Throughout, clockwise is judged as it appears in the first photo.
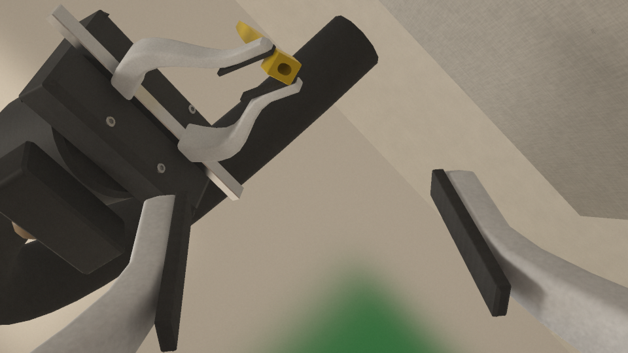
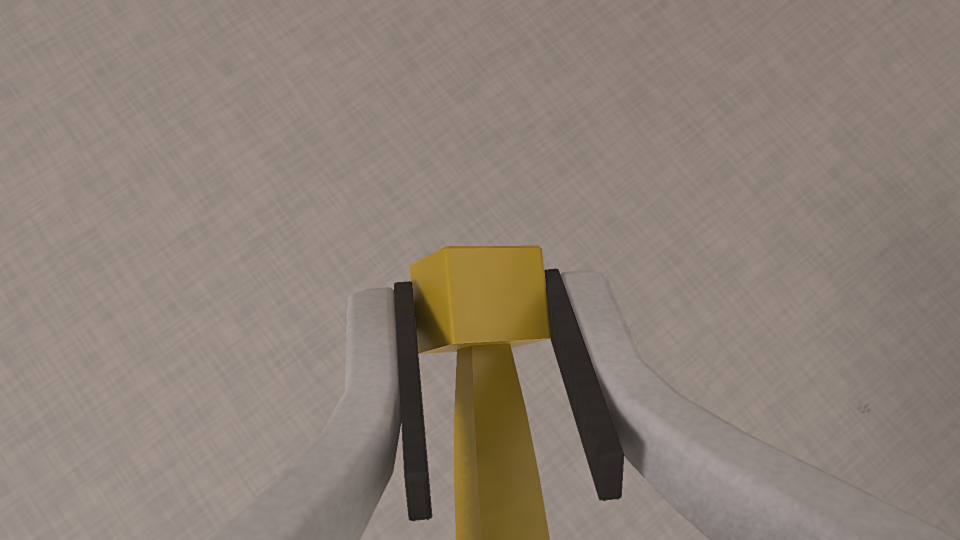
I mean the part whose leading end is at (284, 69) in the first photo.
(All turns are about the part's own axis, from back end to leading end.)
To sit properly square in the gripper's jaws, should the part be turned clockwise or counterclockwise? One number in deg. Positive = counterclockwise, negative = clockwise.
-22
